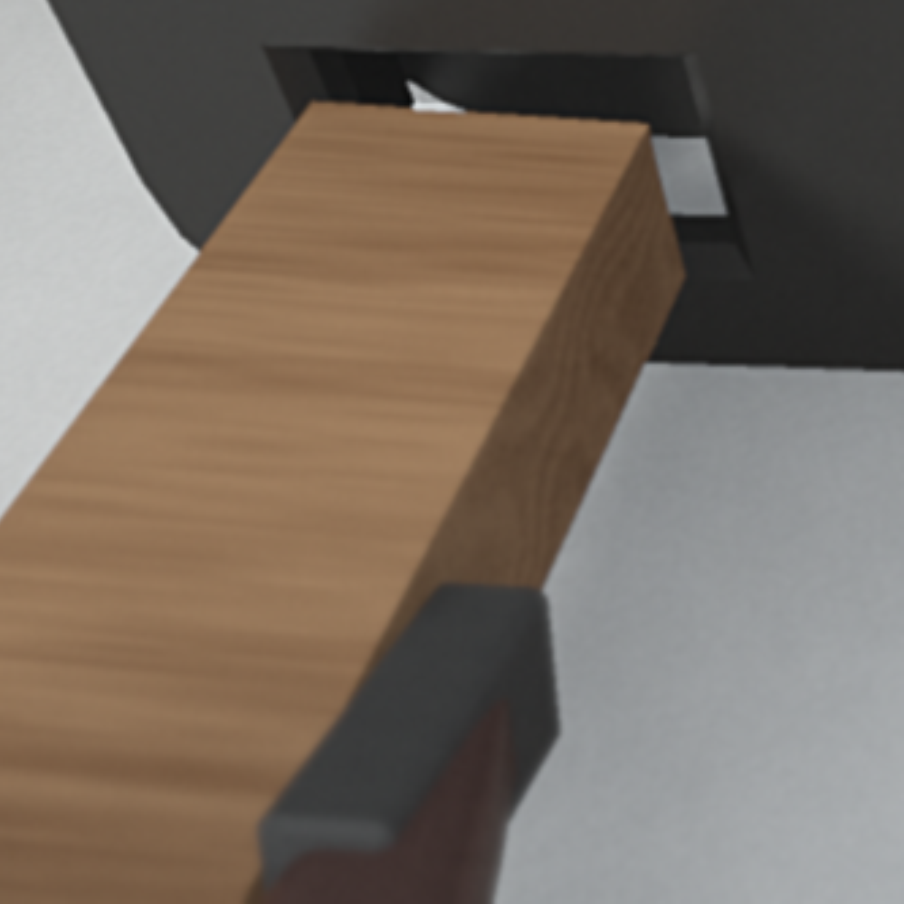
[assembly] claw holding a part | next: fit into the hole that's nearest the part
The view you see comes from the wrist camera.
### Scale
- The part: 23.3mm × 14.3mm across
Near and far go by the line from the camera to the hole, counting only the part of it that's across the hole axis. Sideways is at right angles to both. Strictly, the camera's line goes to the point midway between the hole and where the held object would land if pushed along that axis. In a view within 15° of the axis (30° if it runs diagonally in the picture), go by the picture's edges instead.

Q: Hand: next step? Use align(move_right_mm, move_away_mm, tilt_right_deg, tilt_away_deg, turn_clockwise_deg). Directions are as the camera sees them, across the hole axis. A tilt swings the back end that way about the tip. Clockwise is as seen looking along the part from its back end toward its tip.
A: align(0.0, 0.6, 1, -1, -2)

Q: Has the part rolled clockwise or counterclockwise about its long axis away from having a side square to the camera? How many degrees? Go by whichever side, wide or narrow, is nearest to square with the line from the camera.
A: Counterclockwise, 33 deg

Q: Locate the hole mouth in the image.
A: (517, 167)

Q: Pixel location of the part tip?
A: (508, 183)

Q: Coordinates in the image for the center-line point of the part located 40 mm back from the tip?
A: (193, 716)

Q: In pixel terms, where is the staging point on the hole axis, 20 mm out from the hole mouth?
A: (392, 389)

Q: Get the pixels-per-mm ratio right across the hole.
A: 14.7

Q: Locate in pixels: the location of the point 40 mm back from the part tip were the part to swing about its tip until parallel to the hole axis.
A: (206, 716)

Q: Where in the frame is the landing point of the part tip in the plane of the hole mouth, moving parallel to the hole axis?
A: (520, 161)
